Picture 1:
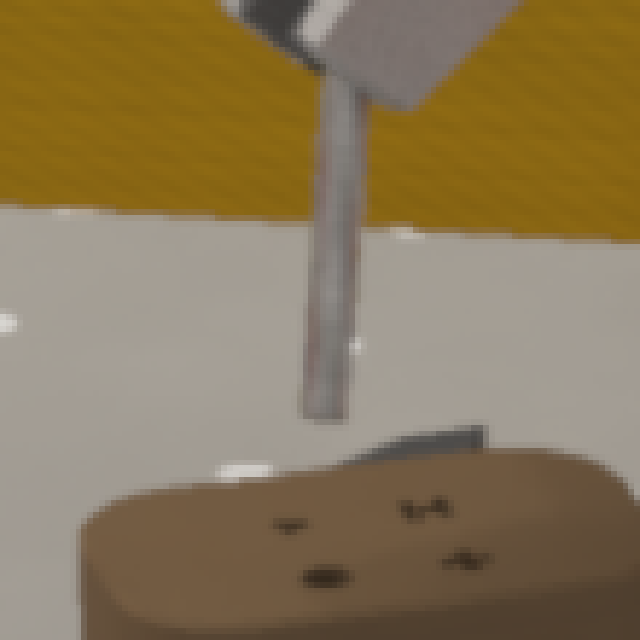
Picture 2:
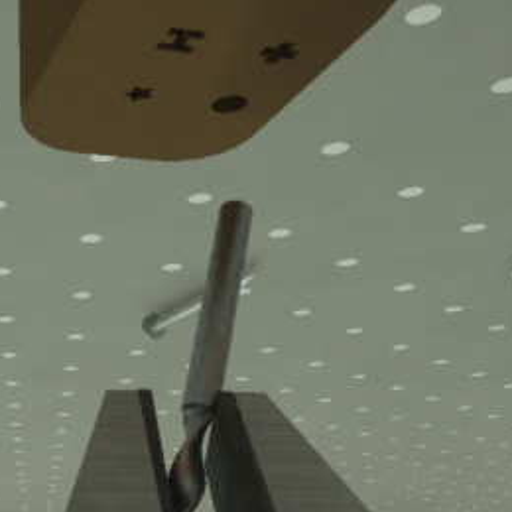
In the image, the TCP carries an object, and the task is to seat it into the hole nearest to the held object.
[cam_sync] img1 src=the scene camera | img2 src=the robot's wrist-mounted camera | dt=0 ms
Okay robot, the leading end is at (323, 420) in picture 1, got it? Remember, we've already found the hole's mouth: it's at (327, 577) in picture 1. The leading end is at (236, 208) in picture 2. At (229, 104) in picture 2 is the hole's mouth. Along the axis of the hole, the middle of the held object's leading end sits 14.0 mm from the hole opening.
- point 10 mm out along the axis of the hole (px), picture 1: (324, 465)
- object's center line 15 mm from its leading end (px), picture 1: (335, 239)
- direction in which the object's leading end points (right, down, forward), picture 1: [-0.07, 1.00, -0.02]
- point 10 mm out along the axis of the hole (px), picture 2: (234, 178)
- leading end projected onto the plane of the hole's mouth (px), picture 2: (229, 104)
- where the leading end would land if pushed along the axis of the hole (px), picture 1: (327, 577)

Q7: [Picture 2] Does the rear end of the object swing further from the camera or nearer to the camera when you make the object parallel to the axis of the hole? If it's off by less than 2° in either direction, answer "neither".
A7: further

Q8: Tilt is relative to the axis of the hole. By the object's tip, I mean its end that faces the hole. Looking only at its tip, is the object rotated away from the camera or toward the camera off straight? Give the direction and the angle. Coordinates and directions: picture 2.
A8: Away from the camera, 18°

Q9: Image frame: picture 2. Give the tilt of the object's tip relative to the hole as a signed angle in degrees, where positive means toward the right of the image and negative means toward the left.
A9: +11°

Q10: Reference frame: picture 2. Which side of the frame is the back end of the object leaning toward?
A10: Left

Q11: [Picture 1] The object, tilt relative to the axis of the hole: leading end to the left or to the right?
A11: left

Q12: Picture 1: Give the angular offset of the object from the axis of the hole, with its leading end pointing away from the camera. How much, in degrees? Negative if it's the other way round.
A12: -20
